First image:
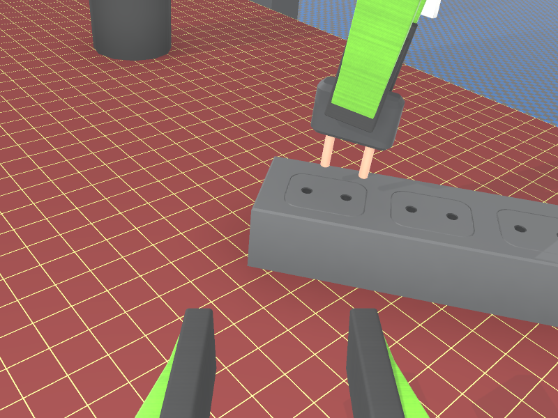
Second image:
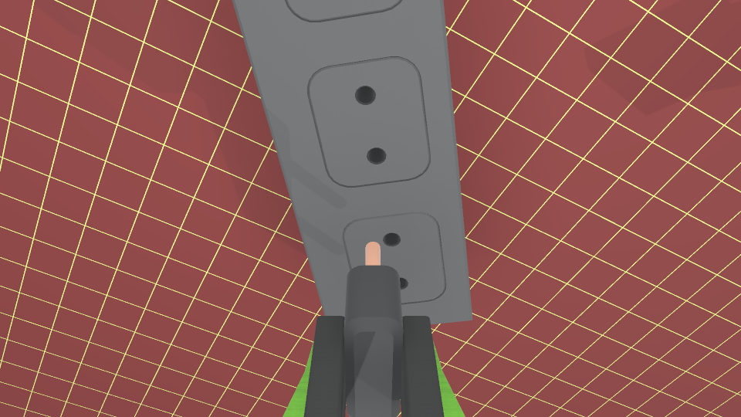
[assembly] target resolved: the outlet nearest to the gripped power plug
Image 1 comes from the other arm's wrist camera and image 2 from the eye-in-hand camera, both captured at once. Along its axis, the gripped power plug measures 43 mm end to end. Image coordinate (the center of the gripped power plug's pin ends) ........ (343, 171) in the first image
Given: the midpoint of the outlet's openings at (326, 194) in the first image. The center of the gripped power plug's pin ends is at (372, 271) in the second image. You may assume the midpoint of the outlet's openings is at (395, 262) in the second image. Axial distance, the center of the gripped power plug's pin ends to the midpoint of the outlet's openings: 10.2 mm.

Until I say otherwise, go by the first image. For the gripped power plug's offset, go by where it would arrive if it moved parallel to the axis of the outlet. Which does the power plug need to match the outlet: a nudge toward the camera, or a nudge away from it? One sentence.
It needs a nudge toward the camera.
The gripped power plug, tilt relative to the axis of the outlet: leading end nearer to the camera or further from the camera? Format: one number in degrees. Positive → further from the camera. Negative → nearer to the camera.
1
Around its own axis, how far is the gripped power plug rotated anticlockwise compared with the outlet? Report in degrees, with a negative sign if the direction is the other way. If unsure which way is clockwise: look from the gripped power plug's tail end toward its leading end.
-9
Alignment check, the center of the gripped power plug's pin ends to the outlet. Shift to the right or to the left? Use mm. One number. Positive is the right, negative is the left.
-6.3
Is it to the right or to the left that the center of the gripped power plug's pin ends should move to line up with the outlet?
left
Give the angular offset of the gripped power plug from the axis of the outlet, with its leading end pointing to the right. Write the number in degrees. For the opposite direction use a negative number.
-2
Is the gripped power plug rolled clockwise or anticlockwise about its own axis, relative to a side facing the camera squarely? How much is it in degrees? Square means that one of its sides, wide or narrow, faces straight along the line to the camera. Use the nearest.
clockwise, 9°
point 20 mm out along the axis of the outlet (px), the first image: (332, 157)
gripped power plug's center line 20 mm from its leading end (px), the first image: (351, 134)
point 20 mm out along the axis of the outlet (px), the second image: (397, 305)
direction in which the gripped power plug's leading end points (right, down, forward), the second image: [0.00, -0.54, 0.84]
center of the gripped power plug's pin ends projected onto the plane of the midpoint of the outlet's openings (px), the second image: (373, 250)
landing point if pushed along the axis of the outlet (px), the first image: (340, 189)
